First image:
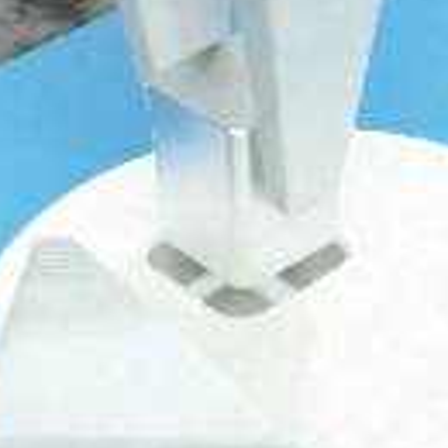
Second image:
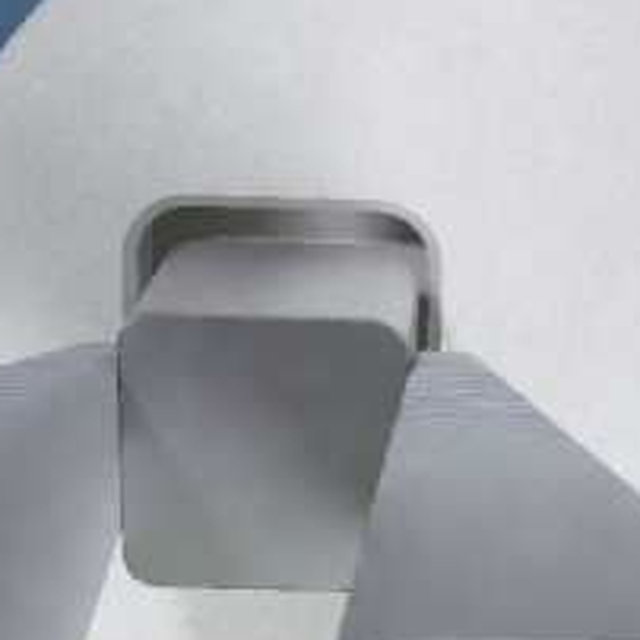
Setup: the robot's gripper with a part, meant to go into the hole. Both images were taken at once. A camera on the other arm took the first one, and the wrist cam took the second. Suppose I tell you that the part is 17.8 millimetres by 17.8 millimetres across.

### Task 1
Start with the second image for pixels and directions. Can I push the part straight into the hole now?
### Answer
Yes. It's lined up and straight, so guide it straight in.
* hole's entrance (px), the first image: (245, 249)
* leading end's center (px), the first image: (249, 233)
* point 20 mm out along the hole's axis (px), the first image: (240, 122)
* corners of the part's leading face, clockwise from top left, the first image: (153, 232), (254, 177), (345, 234), (242, 294)
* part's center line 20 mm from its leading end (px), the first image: (243, 104)
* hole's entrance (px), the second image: (282, 355)
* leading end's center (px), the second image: (291, 366)
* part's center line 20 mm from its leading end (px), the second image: (267, 439)
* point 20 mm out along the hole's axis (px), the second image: (258, 426)
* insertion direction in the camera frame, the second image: [-0.02, -0.32, 0.95]
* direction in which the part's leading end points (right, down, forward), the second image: [-0.02, -0.32, 0.95]
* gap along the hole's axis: 3.1 mm
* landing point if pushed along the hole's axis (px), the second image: (294, 356)
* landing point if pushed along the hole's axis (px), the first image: (249, 252)
